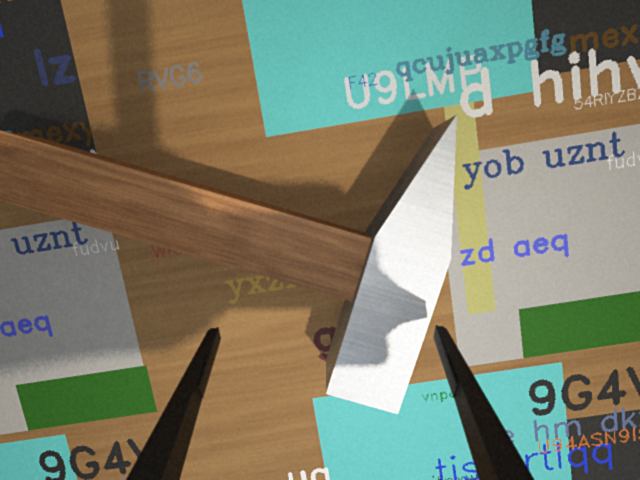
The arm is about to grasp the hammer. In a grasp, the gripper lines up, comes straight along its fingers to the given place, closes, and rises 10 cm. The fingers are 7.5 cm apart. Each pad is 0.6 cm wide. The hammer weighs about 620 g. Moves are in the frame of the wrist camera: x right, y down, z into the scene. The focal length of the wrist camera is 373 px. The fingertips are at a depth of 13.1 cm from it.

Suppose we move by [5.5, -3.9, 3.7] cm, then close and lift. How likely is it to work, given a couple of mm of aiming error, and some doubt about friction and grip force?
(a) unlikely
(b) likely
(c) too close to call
a
